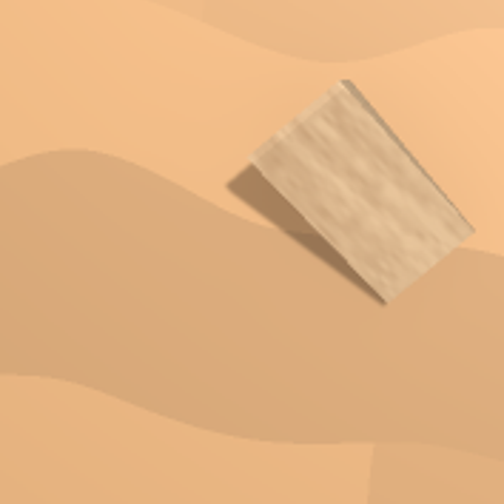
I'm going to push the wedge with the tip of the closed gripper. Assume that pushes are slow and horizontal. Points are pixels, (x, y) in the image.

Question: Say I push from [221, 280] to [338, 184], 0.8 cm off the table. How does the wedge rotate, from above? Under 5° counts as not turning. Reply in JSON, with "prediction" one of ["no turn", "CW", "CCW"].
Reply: {"prediction": "no turn"}
